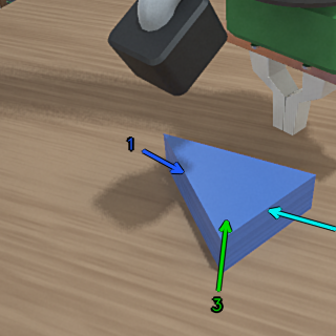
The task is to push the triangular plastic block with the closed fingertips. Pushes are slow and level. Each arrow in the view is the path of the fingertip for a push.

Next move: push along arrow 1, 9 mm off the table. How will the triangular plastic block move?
It slides, and turns clockwise by about 15° (seen from above).
